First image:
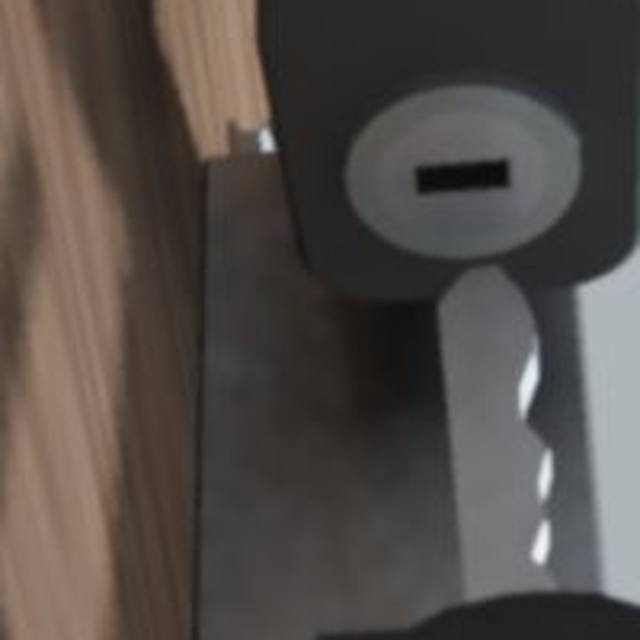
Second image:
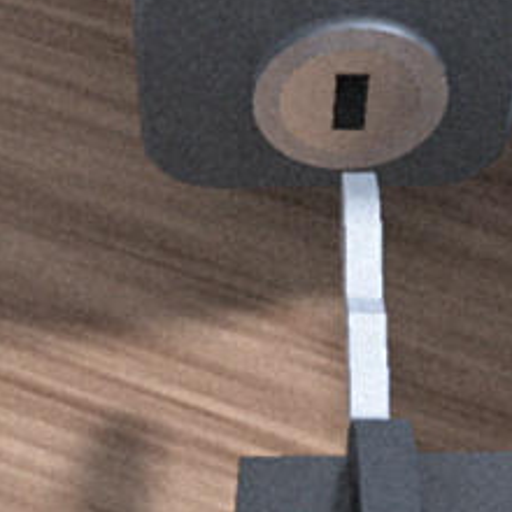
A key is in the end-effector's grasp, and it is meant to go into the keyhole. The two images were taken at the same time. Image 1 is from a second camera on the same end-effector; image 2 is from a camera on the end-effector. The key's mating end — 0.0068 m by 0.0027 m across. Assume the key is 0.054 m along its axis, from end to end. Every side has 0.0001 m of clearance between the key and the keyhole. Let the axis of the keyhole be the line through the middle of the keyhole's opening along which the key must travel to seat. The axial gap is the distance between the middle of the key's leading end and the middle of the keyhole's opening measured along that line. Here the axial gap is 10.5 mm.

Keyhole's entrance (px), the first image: (462, 176)
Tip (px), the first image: (484, 281)
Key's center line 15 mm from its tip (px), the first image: (503, 444)
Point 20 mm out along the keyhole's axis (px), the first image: (473, 385)
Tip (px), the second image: (357, 182)
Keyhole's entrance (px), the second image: (350, 102)
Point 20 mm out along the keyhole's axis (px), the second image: (364, 277)
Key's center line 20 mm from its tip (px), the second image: (366, 368)
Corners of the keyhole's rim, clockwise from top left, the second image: (335, 73), (369, 72), (364, 130), (331, 130)
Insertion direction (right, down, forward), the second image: [-0.02, -0.84, 0.54]
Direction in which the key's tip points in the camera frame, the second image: [0.01, -0.82, 0.57]
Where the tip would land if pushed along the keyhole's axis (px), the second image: (350, 93)
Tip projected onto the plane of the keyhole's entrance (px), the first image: (477, 175)

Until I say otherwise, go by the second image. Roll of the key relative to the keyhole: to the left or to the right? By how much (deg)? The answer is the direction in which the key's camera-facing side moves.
0°

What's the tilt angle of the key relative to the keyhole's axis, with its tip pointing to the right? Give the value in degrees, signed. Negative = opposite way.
1

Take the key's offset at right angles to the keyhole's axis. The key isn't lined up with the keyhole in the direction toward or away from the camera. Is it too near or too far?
Too near

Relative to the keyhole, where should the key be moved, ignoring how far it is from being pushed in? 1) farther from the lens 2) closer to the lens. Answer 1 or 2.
1

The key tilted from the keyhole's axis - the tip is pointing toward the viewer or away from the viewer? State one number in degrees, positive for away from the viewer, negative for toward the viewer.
3

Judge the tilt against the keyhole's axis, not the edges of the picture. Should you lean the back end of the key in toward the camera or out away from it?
away
